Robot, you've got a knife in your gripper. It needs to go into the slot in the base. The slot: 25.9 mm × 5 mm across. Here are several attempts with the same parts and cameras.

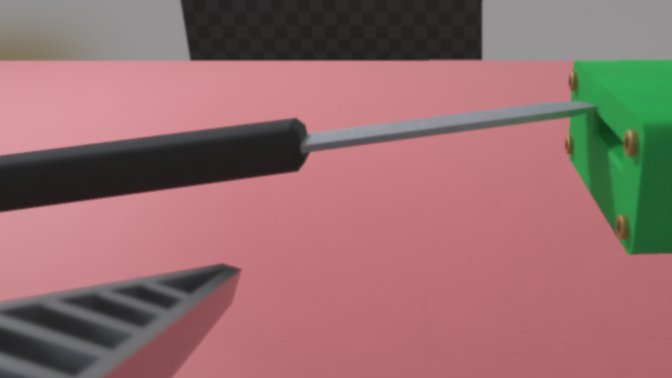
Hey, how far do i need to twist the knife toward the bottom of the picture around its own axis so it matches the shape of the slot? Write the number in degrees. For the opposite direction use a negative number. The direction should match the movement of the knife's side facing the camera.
9
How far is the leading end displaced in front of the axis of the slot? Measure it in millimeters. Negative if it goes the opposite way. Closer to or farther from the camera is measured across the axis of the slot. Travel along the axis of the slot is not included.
-16.0
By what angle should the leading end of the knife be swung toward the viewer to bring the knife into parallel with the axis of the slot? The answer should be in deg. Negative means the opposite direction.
5
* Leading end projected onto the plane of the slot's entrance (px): x=591, y=105
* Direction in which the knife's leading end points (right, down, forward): [0.98, -0.15, 0.13]
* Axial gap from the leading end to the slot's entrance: 0.8 mm

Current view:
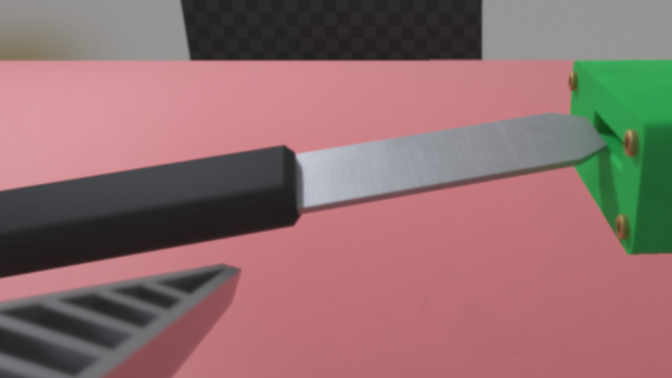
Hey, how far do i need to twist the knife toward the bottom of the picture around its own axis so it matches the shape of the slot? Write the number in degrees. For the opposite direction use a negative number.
-14
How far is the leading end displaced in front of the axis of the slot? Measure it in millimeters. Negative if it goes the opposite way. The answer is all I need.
-5.6
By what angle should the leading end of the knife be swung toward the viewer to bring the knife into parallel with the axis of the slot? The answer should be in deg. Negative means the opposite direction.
5
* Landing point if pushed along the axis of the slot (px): x=601, y=132
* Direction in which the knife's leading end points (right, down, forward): [0.97, -0.18, 0.14]
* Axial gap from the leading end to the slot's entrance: 1.3 mm

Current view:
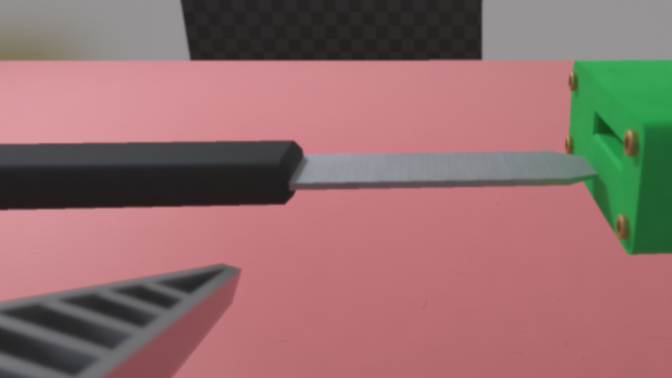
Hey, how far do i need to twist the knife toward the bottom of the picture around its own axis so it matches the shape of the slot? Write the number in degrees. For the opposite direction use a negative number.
2
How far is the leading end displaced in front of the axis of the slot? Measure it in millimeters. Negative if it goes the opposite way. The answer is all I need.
-9.1
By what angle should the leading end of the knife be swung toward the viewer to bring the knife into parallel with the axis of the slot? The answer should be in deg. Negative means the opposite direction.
0
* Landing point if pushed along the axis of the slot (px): x=597, y=166
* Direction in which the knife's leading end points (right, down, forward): [1.00, -0.02, 0.07]
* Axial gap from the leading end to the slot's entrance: 1.9 mm

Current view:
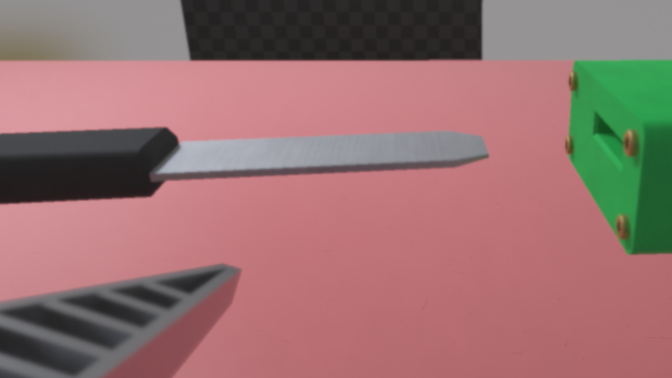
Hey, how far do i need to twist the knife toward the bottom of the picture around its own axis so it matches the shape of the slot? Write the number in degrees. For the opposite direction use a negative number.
0
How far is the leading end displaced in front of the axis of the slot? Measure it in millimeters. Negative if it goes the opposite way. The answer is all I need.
-0.4
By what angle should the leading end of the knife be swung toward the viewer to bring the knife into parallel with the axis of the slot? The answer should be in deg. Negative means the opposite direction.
1
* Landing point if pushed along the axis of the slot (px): x=606, y=144
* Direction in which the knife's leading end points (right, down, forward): [1.00, -0.05, 0.08]
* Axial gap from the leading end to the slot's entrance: 29.1 mm

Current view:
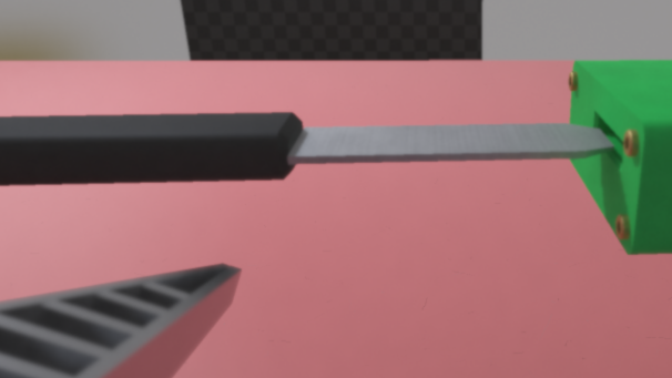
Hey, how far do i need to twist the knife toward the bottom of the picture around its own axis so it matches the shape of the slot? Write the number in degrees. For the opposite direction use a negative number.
0
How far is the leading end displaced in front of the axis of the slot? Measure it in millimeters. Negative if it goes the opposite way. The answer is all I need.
0.0
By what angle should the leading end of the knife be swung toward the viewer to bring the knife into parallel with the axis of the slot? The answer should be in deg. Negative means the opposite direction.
0
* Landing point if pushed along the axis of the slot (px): x=607, y=139
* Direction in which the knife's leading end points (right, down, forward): [1.00, -0.02, 0.06]
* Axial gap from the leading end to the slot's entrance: 0.1 mm

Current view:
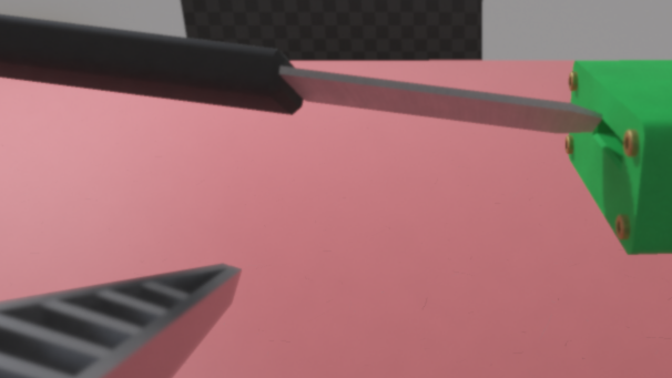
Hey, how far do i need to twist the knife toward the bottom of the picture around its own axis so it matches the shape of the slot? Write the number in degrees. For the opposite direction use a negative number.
29
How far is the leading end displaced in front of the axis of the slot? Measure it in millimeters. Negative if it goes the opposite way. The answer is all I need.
1.0
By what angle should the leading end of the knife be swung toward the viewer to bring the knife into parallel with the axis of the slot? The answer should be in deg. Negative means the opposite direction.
-6
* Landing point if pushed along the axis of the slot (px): x=608, y=123
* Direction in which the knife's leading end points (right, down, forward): [0.99, 0.13, -0.02]
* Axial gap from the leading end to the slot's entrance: 2.6 mm

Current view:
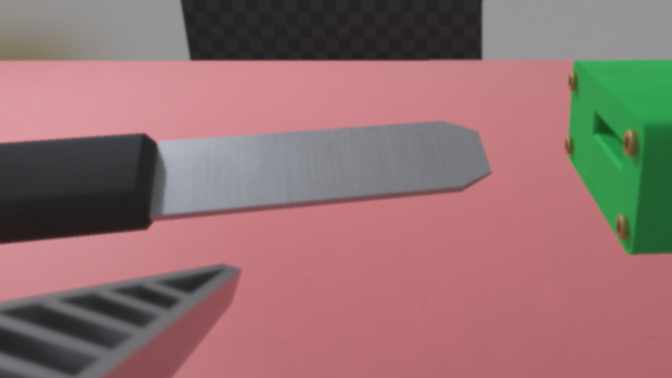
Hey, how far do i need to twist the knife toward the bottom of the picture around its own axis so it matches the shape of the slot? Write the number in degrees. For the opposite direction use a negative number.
-25
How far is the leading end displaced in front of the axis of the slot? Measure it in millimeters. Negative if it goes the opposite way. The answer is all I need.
-0.9
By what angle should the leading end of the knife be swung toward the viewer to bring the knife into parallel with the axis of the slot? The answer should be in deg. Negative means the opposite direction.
9
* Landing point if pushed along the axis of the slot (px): x=606, y=149
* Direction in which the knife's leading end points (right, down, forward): [0.97, -0.10, 0.22]
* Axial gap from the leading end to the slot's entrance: 29.2 mm

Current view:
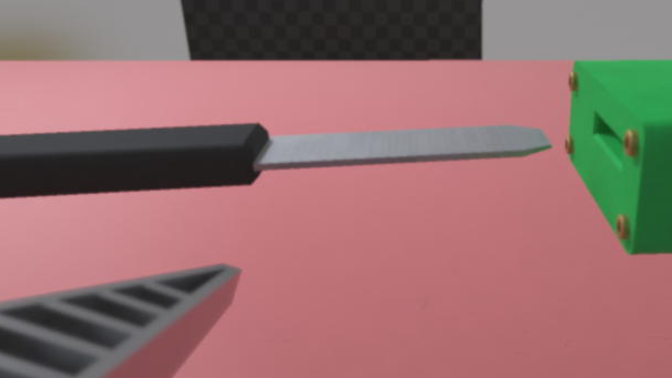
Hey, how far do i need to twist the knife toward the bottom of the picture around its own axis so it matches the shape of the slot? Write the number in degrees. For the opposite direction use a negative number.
0
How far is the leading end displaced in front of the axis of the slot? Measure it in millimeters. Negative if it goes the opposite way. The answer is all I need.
-16.4
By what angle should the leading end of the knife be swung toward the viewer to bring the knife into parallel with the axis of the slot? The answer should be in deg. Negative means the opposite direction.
1
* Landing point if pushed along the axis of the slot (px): x=590, y=137
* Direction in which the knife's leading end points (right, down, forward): [1.00, -0.06, 0.07]
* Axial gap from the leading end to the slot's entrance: 11.7 mm
